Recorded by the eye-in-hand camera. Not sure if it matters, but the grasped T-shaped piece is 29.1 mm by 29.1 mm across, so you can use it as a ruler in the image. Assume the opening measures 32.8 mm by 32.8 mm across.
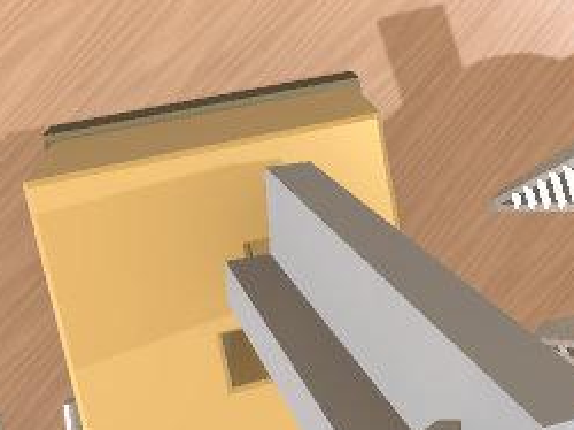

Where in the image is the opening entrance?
[291, 305]
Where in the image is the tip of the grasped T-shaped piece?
[291, 228]
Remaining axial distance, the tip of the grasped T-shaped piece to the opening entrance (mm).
8.6 mm
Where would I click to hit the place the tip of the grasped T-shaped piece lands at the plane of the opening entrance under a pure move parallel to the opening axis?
[288, 217]
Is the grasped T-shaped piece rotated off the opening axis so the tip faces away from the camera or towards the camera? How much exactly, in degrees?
Towards, 3°
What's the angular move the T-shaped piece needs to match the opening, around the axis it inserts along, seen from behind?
7 degrees counterclockwise
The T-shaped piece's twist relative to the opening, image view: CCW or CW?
CW
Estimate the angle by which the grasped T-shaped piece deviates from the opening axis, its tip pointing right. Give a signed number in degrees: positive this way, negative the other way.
-9
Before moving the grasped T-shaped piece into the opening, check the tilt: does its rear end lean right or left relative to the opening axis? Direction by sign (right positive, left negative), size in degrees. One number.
9
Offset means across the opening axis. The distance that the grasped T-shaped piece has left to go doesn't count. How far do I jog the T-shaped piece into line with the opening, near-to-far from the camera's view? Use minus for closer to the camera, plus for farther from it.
+20.5 mm
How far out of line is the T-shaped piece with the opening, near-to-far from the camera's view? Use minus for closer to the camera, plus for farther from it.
-20.5 mm
